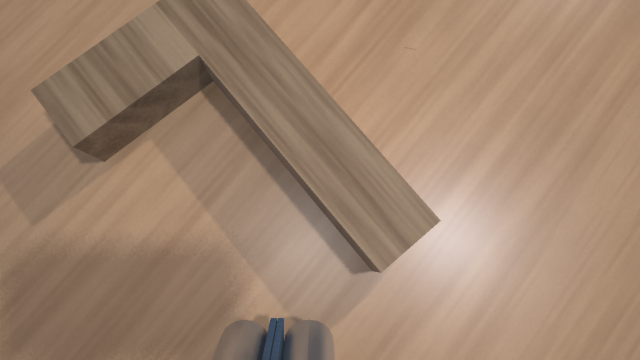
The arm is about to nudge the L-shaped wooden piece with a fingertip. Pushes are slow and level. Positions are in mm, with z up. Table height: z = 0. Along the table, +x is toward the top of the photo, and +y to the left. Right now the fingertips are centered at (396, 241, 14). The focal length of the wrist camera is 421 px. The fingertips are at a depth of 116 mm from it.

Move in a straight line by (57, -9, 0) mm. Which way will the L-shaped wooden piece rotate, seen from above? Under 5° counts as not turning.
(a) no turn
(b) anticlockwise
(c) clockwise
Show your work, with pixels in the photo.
The push goes from (277, 341) to (310, 142).
In the photo, it goes mostly up.
The center of mass is at (243, 107). Projected to the push's height, it's at (241, 102).
The push's line passes right of the center of mass.
Pushing up, right of the center of mass, turns it counterclockwise.
Answer: b
